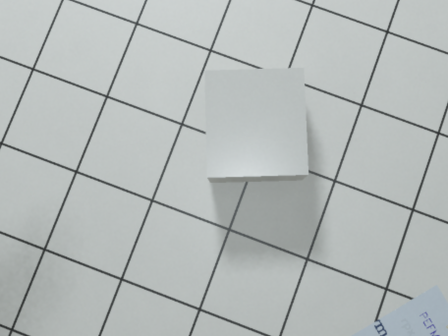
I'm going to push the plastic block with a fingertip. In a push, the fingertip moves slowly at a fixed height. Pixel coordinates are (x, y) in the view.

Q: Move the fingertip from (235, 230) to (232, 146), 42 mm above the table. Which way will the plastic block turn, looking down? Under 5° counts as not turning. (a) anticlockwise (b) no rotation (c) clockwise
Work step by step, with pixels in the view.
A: In the view, it goes mostly up.
The center of mass is at (255, 127).
The push's line passes left of the center of mass.
Pushing up, left of the center of mass, turns it clockwise.
Answer: c
